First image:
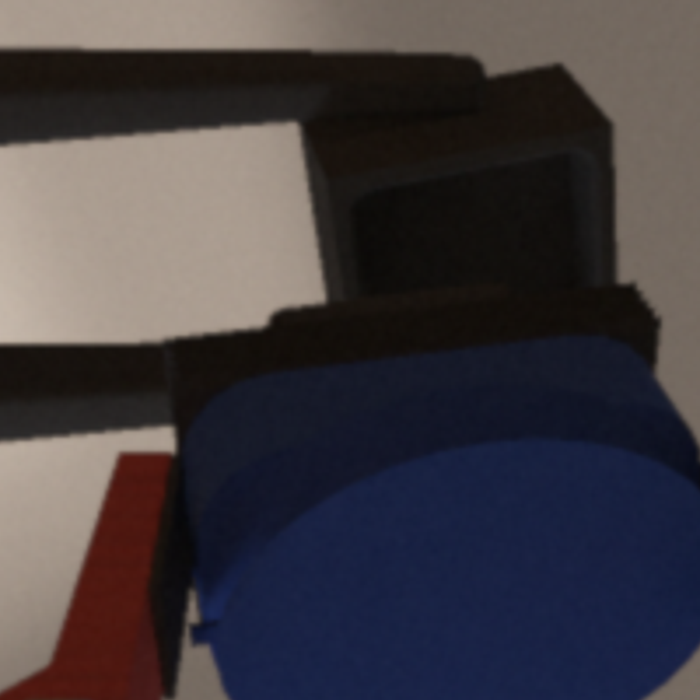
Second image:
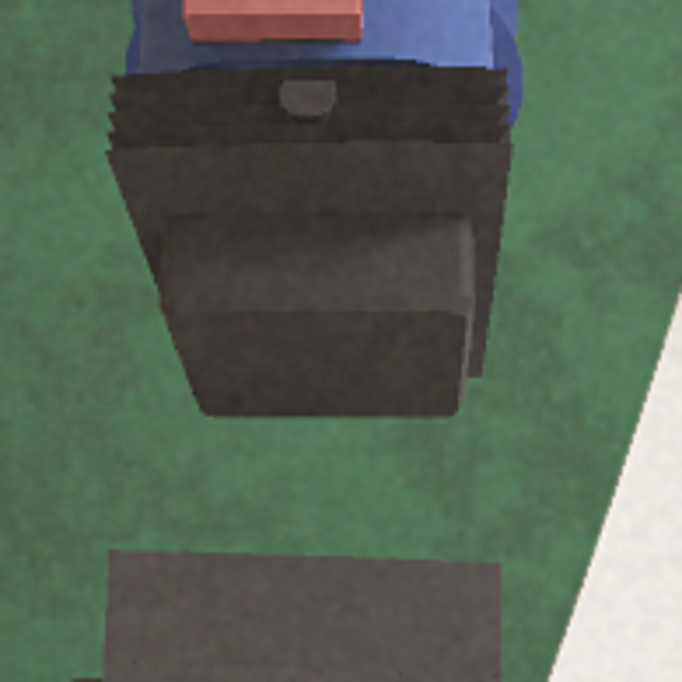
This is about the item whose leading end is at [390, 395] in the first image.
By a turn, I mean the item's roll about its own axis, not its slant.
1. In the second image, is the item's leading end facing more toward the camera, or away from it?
Toward
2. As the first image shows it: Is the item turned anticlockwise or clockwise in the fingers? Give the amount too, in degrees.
0°
